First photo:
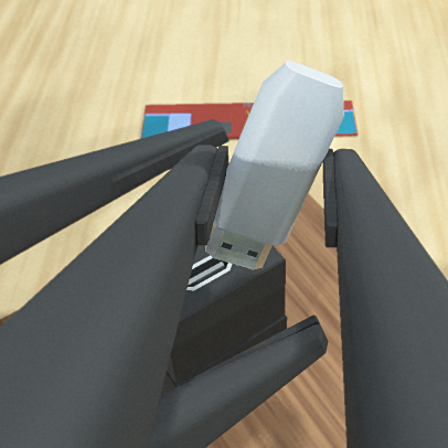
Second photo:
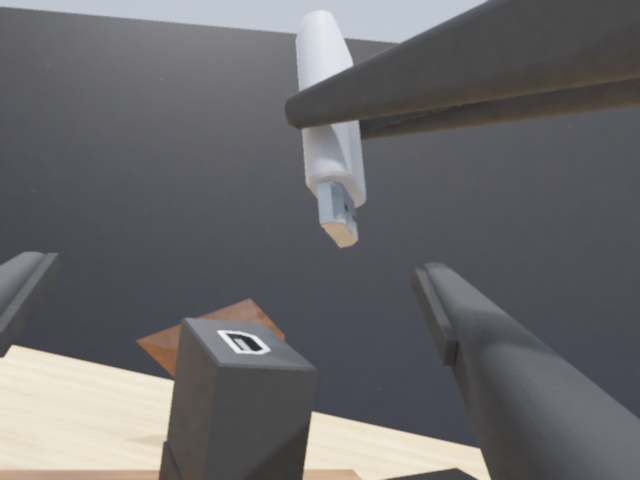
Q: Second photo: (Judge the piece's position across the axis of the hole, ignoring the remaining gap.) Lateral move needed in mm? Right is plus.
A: -15.8 mm
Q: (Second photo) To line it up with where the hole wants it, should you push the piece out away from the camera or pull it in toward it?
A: Pull in
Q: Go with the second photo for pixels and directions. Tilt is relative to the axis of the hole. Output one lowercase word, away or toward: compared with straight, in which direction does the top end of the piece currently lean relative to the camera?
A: away
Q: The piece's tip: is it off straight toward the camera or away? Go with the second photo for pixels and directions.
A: Toward, by 26°.
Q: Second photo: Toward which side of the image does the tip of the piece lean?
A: Right
